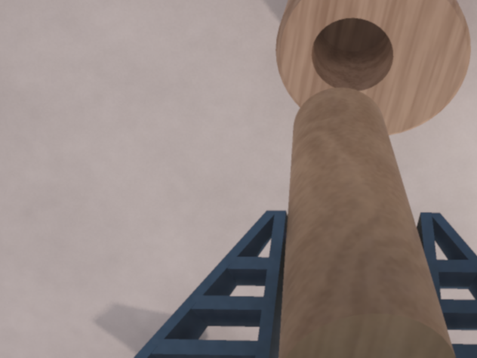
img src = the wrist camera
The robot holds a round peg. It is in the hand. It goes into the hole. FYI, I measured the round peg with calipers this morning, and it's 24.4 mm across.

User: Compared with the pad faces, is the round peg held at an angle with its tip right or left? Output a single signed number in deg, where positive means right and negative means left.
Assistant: -5

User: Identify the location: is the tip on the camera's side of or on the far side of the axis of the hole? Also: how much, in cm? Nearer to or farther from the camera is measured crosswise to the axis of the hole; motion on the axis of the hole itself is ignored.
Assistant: 0.60 cm to the far side

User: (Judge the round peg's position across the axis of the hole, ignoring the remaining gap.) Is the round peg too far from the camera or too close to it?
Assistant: Too far from the camera, by 6.0 mm.

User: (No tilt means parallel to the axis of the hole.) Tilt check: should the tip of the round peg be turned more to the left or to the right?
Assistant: right

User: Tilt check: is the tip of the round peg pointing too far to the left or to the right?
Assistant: left

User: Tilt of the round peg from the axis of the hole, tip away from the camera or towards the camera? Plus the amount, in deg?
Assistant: 7° away

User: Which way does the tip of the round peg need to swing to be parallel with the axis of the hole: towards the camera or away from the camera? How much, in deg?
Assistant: 7° towards
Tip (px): [339, 129]
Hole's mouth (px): [352, 56]
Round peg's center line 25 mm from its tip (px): [345, 181]
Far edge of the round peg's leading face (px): [338, 169]
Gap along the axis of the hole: 3.24 cm
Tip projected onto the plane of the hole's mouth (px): [342, 72]
